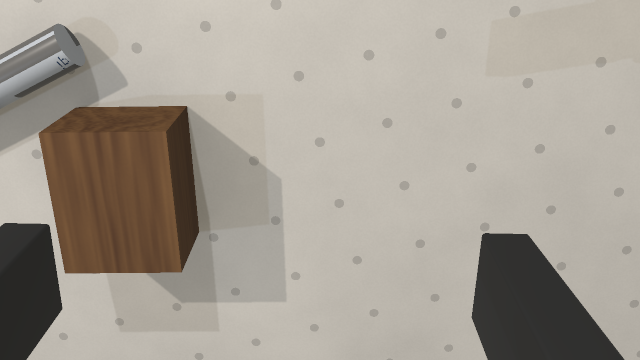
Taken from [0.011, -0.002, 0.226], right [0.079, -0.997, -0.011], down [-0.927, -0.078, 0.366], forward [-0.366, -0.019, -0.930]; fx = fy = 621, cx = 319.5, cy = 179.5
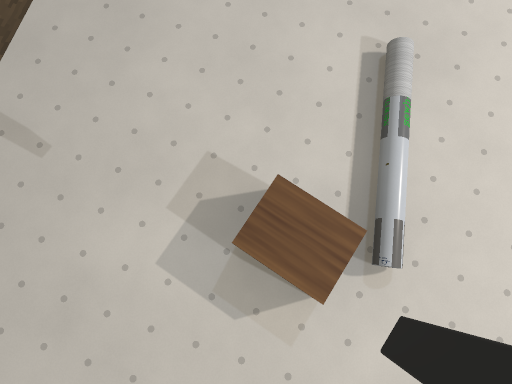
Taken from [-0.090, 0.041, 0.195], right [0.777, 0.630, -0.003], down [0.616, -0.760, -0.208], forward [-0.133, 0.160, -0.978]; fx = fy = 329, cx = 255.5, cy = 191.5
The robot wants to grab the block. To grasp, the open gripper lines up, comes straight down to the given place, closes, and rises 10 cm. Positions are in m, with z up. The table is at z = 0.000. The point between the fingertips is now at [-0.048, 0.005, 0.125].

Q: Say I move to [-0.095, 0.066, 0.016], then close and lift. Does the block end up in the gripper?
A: Yes.

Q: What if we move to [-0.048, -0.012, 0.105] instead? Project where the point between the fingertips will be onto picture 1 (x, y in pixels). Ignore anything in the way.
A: [349, 231]

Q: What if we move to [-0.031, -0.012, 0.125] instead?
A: [367, 194]
